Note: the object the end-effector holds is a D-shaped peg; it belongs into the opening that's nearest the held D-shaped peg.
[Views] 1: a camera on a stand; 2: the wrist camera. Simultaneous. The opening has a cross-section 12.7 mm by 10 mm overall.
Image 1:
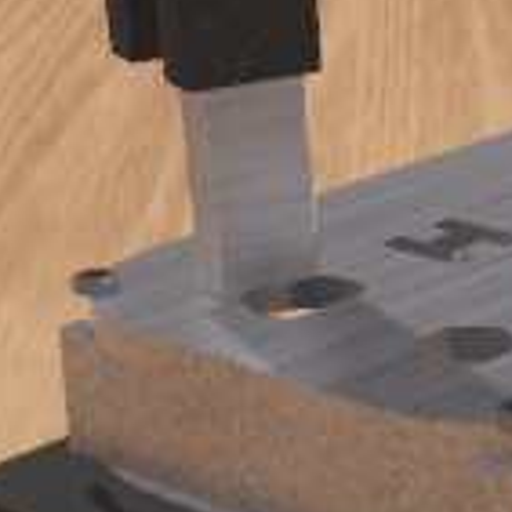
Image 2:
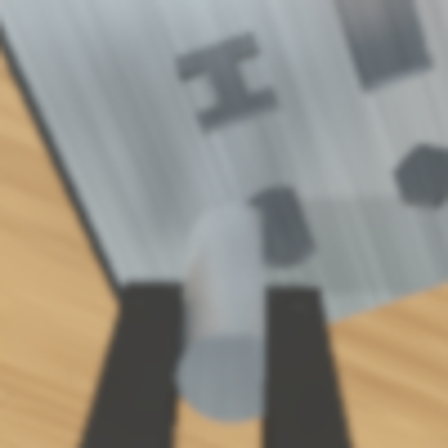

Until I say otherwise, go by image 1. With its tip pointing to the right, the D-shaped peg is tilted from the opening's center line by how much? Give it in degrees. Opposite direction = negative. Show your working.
Tip at [259, 277]
10 mm back along its center line: [250, 182]
If it were straight, that would be at [254, 183]
The difference has a component of 3.4 px to the left
At about 9.99 px/mm, that's 3.4 / 9.99 = 0.3 mm
Its back end leans asin(0.3 / 10) = 2° that way, so its tip points to the right
Answer: 2
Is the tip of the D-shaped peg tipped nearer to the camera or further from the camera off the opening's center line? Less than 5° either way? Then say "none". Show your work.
Tip at [259, 277]
10 mm back along its center line: [250, 182]
If it were straight, that would be at [254, 183]
The difference has a component of 1.0 px further from the camera
At about 2.85 px/mm, that's 1.0 / 2.85 = 0.4 mm
Its back end leans asin(0.4 / 10) = 2° that way, so its tip points nearer to the camera
Answer: none
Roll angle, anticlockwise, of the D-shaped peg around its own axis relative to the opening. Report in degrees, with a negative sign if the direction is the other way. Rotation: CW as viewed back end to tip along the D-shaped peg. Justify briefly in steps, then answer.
Across its tip, its midline runs from [202, 288] to [315, 266]
Matched to the opening, that would run from [214, 293] to [302, 261]
So it's rolled about 22° clockwise
Answer: -22
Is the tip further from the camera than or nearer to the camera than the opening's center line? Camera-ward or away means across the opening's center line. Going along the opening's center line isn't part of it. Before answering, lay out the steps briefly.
Image 1: tip at [259, 277], opening at [304, 296]
Image 2: tip at [234, 242], opening at [281, 227]
Let g be the gap along the axis, d the offset away from image 1's camera, and s the offset to the right in image 1
s ≈ -4.4 mm
In image 1 it looks 2.2 mm out along the axis: 0.94 g + 0.33 d = 2.2
In image 2 it looks -6.9 mm across the axis (right is positive): -0.84 d + 0.55 s = -6.9
Solving: g = 0.5 mm, d = 5.3 mm
Answer: Further
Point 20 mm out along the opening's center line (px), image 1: [294, 102]
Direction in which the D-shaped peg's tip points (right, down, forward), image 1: [0.06, 0.95, 0.29]
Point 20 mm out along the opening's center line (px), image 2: [292, 287]
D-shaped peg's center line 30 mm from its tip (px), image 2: [232, 345]
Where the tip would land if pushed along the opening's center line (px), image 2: [234, 241]
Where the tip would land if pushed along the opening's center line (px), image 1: [259, 281]
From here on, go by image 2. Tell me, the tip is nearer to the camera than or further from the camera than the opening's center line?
Further
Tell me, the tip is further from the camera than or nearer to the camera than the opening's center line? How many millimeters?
Further, 1.2 mm
